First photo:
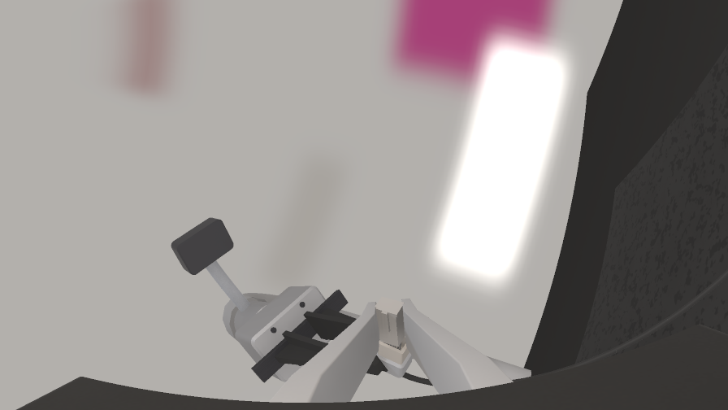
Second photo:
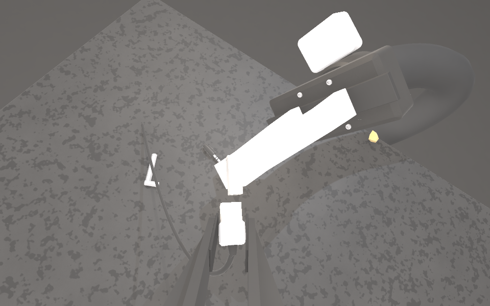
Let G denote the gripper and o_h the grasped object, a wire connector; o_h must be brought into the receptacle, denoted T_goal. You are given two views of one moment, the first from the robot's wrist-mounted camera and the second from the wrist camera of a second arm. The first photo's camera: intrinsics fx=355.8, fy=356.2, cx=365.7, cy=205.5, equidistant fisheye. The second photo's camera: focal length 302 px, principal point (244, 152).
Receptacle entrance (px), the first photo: (395, 340)
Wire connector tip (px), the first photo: (392, 338)
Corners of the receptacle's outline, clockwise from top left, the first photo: (390, 330), (408, 338), (401, 350), (382, 342)
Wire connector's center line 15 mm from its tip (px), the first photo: (390, 320)
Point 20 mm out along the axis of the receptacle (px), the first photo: (397, 318)
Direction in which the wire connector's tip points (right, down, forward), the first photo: [0.12, 0.88, 0.47]
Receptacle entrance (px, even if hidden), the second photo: (230, 204)
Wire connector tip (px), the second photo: (235, 194)
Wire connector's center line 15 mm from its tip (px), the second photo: (233, 172)
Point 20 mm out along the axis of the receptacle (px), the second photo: (228, 174)
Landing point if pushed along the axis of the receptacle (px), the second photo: (235, 203)
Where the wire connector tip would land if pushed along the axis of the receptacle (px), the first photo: (392, 345)
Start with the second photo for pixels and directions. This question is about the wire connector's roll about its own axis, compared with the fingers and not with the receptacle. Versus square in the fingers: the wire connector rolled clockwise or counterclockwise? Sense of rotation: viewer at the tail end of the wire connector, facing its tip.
Clockwise
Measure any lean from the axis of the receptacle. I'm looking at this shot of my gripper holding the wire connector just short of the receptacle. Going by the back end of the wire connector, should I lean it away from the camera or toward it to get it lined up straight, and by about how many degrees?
Away from the camera, 7.5°
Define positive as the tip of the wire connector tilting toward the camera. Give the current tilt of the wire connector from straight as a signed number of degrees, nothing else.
-7.5
